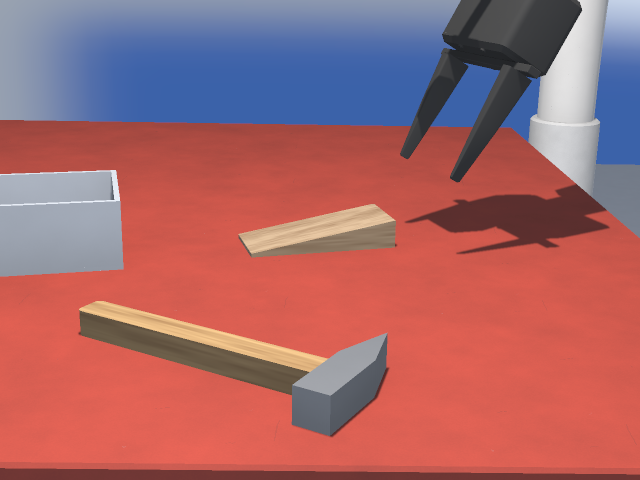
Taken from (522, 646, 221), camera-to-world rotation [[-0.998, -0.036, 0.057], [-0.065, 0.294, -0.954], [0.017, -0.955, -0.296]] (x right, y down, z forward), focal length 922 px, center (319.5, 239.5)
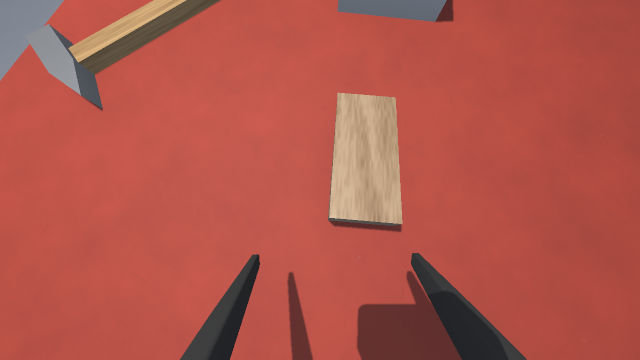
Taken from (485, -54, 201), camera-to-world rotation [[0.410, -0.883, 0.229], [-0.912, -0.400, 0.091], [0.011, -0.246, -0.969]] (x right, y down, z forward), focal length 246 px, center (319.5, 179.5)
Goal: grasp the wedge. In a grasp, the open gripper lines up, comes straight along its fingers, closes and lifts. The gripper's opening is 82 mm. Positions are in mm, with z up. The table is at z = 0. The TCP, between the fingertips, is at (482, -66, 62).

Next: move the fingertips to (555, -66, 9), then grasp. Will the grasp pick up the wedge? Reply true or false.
true

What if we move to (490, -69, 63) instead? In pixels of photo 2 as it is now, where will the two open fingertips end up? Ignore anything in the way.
(270, 247) and (420, 246)

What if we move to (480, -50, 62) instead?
(230, 250) and (381, 249)
